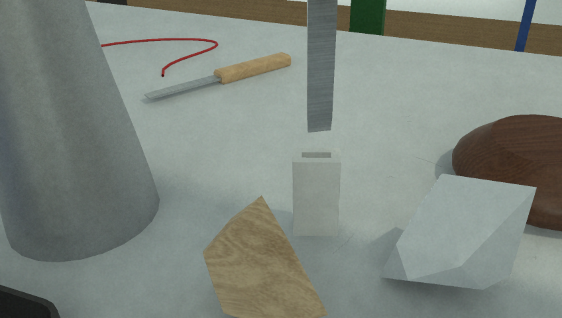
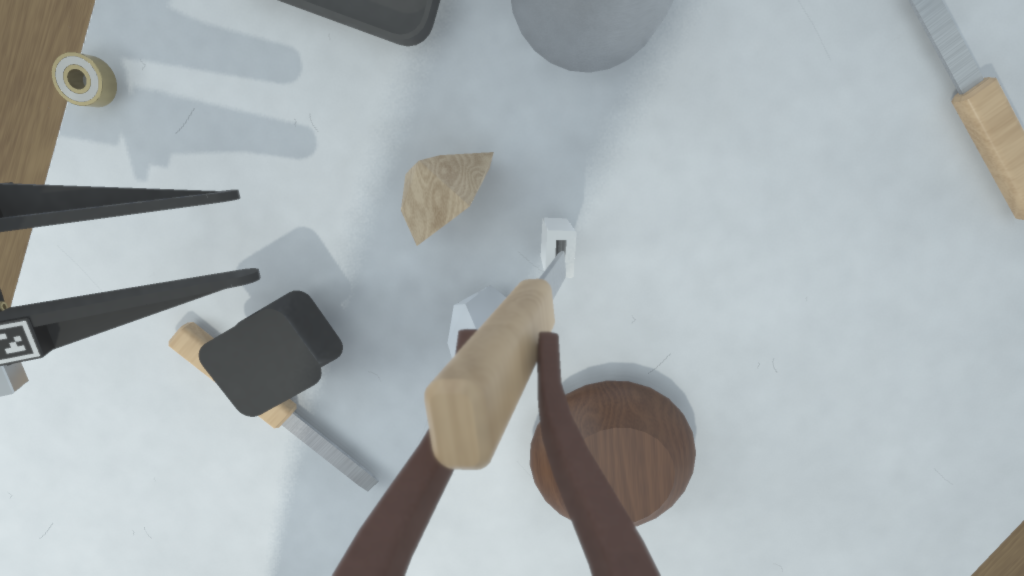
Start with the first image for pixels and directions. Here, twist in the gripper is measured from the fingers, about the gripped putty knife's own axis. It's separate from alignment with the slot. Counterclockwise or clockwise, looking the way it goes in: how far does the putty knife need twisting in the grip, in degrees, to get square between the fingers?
clockwise, 9 degrees

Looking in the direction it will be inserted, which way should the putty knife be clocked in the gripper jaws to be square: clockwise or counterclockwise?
Clockwise

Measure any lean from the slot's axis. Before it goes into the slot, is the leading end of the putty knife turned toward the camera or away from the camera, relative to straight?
away

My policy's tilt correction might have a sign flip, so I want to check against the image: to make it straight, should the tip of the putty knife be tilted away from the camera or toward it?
The tip should be tilted toward the camera.

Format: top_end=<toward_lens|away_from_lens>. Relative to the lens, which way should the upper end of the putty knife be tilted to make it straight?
top_end=away_from_lens

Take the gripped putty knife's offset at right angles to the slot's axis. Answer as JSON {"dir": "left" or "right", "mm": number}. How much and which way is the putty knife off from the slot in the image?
{"dir": "right", "mm": 1}

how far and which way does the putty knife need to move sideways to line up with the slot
1 mm left

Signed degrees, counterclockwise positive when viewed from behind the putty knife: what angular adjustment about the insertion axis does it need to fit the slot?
-9

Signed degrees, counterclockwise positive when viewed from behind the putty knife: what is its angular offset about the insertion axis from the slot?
+9
